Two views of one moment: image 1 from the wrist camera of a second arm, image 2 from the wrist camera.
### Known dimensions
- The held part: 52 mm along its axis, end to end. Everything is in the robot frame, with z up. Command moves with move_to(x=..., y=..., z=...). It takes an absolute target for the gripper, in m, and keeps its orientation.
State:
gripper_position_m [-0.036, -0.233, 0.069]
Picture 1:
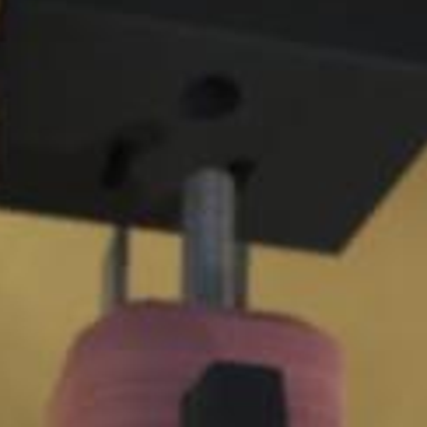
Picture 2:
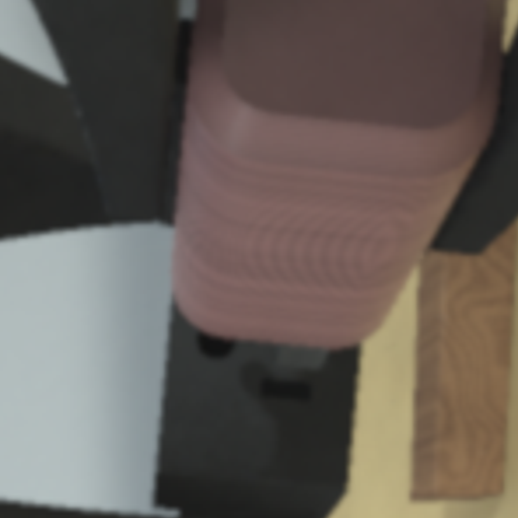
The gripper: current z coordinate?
0.069 m
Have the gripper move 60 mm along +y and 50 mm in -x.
move_to(x=-0.086, y=-0.173, z=0.069)
